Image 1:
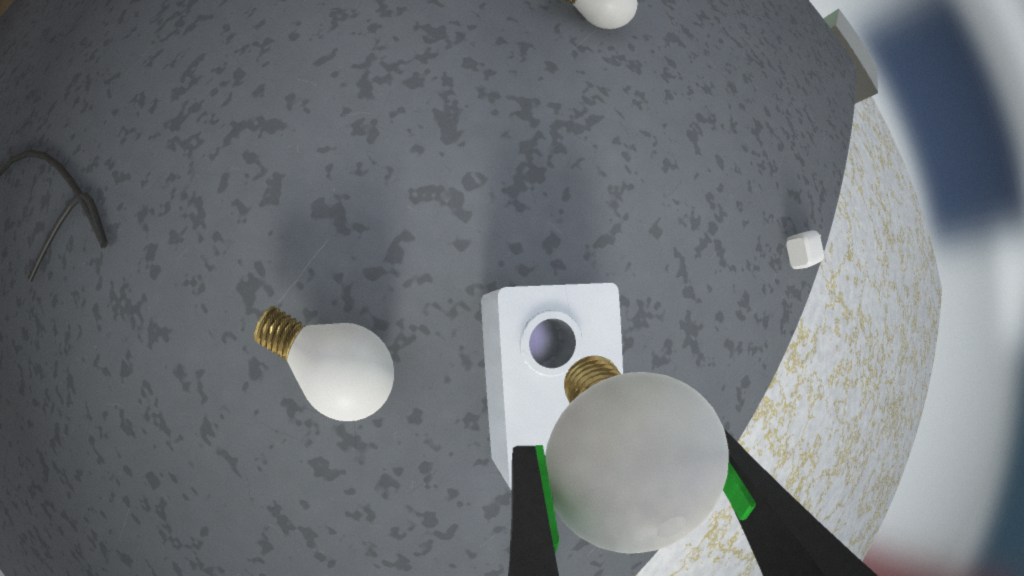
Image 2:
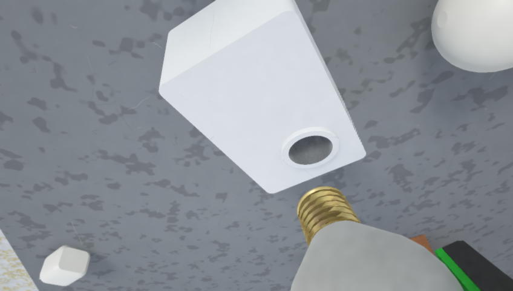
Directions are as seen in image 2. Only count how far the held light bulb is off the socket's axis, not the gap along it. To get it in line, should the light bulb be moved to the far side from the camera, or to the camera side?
To the far side from the camera, 9.0 mm.

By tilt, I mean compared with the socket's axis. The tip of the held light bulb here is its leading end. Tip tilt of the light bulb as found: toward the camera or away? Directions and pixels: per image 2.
As found, the tip is tilted 19° away from the camera.

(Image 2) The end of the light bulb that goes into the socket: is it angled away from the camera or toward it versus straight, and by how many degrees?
Away from the camera, 19°

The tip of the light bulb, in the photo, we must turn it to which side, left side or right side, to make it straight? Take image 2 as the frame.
right

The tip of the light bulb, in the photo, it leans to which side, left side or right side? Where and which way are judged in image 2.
left

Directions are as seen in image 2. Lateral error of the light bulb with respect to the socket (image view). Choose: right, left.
Left

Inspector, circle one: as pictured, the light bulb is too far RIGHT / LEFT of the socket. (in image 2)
Left

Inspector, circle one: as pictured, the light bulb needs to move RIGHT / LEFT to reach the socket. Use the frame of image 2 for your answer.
Right
